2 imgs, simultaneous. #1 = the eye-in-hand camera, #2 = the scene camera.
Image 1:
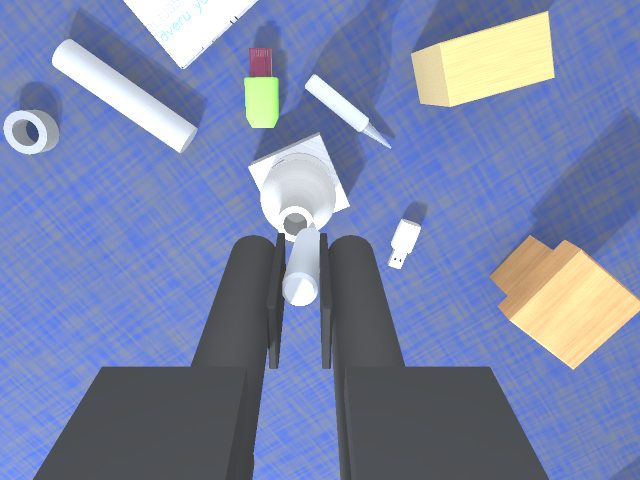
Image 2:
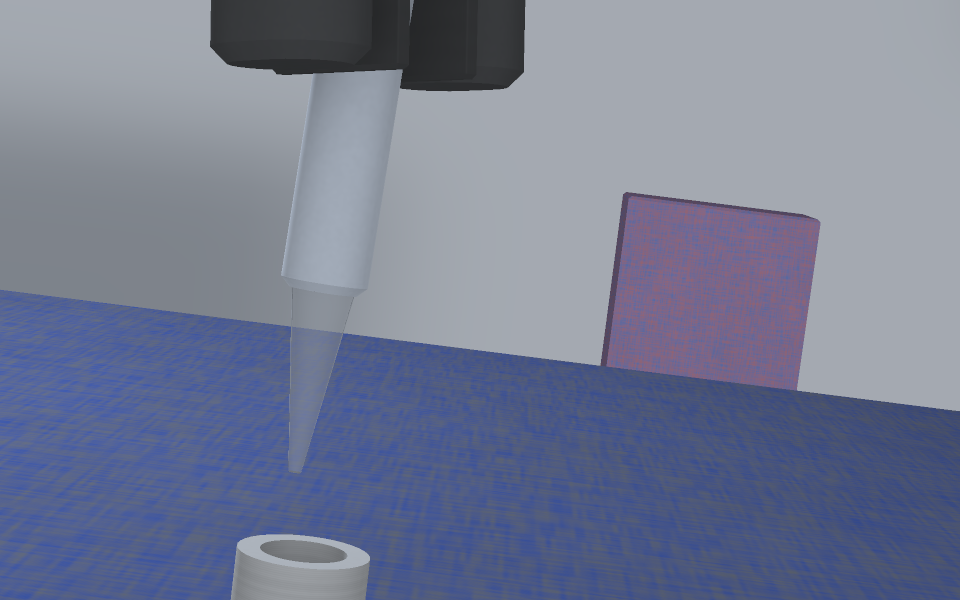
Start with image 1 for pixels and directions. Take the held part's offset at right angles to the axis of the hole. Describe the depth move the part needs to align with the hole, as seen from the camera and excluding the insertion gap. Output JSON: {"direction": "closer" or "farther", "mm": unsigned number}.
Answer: {"direction": "farther", "mm": 3.7}
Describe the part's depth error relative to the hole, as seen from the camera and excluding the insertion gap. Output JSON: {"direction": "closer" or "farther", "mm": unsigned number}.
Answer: {"direction": "closer", "mm": 3.7}
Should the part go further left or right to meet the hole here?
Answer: left
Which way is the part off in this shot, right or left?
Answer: It's off to the right.
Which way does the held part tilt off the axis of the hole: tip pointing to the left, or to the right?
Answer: right
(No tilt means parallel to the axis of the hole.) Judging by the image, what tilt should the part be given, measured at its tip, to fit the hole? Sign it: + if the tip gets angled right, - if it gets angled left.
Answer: -4°
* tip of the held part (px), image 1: (312, 223)
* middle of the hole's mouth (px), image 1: (295, 224)
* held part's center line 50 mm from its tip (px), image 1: (302, 274)
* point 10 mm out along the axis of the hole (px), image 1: (294, 231)
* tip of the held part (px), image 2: (294, 471)
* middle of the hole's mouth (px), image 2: (303, 551)
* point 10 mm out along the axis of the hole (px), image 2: (314, 464)
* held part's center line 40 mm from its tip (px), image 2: (352, 105)
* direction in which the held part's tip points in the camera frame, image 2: [-0.16, 0.99, 0.05]
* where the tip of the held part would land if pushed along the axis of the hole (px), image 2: (283, 566)
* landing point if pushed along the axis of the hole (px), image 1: (312, 216)
